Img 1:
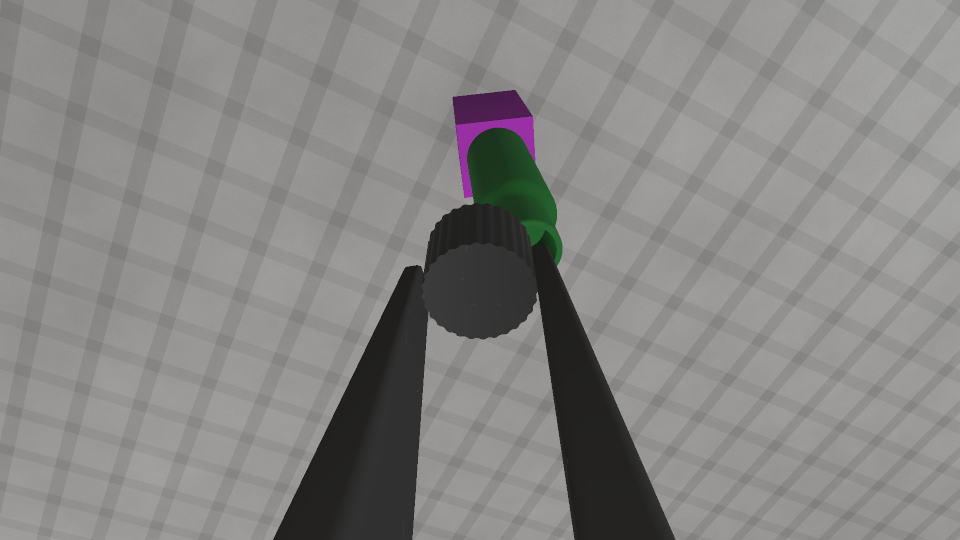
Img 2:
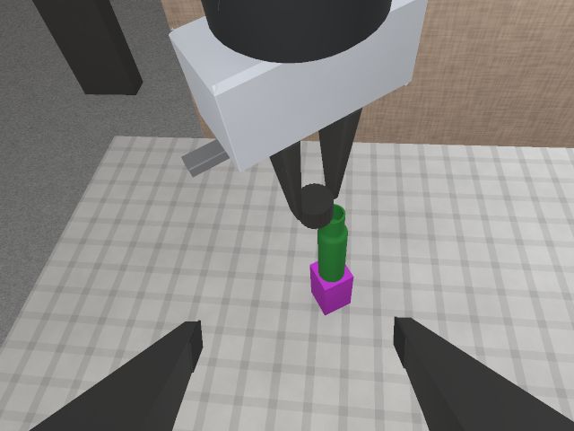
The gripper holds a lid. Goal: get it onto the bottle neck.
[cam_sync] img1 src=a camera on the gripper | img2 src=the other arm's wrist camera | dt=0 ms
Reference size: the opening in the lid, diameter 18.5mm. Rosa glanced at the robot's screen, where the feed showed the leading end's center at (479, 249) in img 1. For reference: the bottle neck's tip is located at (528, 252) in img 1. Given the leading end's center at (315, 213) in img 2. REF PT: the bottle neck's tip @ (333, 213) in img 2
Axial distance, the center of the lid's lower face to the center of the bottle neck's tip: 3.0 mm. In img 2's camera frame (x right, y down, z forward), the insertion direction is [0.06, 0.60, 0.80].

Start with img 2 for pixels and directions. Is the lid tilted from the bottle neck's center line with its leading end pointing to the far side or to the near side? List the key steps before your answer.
If it were straight, the lid would be seen about 37° from end-on
It's seen about 31° from end-on
Its tail end leans 37 - 31 = 6° to the near side, so its leading end points to the far side
So: far side
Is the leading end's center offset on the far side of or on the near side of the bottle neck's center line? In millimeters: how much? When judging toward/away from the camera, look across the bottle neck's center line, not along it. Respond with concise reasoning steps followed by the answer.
Img 2: leading end at (315, 213), bottle neck at (333, 213)
Img 1: leading end at (479, 249), bottle neck at (528, 252)
Let g be the gap along the axis, d the offset away from img 2's camera, and s the offset to the right in img 2
s ≈ -12.2 mm
In img 2 it looks -0.6 mm out along the axis: 0.6 g + 0.8 d + 0.03 s = -0.6
In img 1 it looks -4.2 mm out along the axis: 0.44 g - 0.67 d + 0.6 s = -4.2
Solving: g = 3.1 mm, d = -2.6 mm
So: near side, 2.6 mm
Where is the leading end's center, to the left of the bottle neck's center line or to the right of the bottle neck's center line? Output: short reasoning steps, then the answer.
Leading end at (315, 213), bottle neck at (333, 213)
Gap along the axis ≈ 3.0 mm
Pushed straight on, it lands at (315, 216)
Its miss has a component of 17.6 px left
Scale that way ≈ 1.45 px/mm
Offset = 17.6 / 1.45 = 12.1 mm
So: left
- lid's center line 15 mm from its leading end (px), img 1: (479, 284)
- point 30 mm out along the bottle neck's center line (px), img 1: (549, 315)
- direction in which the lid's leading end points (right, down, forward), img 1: [0.00, -0.53, 0.85]
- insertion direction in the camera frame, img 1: [-0.07, -0.45, 0.89]
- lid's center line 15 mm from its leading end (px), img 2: (314, 201)
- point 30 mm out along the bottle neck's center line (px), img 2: (334, 184)
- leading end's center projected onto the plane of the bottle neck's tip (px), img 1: (478, 244)
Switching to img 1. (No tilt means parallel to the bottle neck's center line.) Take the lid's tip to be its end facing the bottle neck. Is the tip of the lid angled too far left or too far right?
Too far right
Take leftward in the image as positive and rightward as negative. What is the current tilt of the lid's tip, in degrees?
-5°
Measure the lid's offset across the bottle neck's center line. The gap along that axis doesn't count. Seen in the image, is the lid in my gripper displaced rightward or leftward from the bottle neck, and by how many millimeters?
Leftward, 11.3 mm
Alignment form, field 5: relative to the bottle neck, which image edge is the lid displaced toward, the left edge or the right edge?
Left edge
